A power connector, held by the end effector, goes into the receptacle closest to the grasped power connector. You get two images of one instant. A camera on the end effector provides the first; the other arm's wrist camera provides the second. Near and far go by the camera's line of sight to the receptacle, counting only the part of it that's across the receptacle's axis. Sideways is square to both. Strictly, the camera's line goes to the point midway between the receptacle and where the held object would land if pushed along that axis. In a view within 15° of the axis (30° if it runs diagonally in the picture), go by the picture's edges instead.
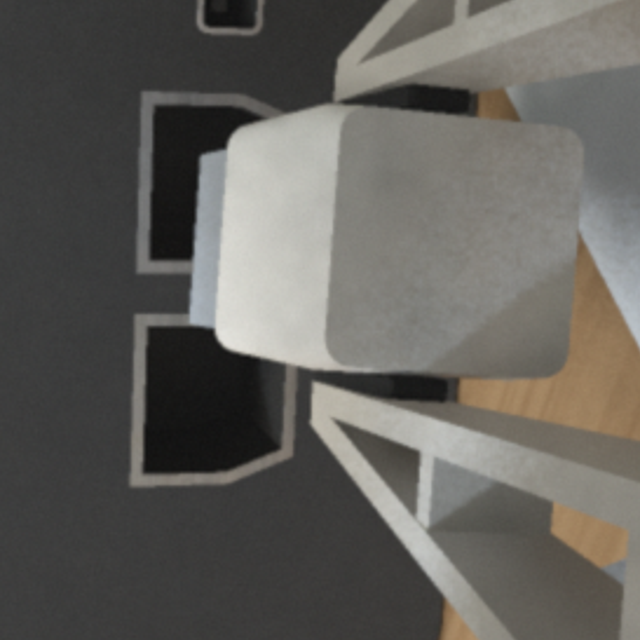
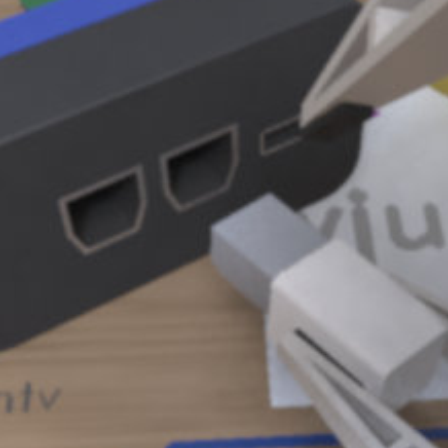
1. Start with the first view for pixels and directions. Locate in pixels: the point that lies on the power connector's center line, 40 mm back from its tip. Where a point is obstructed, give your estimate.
[442, 245]
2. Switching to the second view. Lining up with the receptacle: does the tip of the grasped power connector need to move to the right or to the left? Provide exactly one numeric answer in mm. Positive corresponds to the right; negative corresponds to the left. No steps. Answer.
2.5
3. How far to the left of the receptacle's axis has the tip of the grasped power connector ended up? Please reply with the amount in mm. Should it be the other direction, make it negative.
2.5
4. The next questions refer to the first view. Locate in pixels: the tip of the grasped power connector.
[270, 245]
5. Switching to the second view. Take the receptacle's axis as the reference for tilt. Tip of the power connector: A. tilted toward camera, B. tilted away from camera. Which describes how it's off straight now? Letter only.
A
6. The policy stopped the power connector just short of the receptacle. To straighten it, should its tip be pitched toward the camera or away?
Its tip should be pitched away from the camera.
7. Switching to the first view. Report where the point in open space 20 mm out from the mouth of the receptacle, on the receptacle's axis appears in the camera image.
[279, 214]
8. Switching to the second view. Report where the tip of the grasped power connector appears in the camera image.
[239, 235]
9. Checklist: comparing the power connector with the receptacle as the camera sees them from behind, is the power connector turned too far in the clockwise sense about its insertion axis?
Yes
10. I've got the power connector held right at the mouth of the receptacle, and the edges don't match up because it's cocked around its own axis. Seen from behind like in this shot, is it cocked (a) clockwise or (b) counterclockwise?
a
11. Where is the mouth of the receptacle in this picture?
[201, 171]
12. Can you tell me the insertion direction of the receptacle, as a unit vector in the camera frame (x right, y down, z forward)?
[-0.55, -0.70, 0.46]
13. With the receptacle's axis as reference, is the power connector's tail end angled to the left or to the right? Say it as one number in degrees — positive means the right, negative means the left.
8
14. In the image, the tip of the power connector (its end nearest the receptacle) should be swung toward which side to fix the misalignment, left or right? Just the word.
right
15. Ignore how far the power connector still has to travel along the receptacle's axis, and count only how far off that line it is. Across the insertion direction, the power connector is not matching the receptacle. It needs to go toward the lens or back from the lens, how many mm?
Back from the lens, 1.3 mm.
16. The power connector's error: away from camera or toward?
Toward the camera.
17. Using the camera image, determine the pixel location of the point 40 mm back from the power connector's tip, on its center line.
[399, 370]
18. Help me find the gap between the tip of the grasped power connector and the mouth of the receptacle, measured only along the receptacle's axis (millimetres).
18.1 mm
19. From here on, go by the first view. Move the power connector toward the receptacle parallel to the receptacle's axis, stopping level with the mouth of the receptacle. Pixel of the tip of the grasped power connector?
[221, 214]
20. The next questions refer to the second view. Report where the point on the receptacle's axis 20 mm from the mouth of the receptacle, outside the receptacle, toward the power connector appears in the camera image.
[257, 236]
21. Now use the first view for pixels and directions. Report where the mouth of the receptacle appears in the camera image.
[223, 184]
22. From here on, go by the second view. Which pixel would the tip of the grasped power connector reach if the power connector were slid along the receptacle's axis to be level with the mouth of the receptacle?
[188, 176]
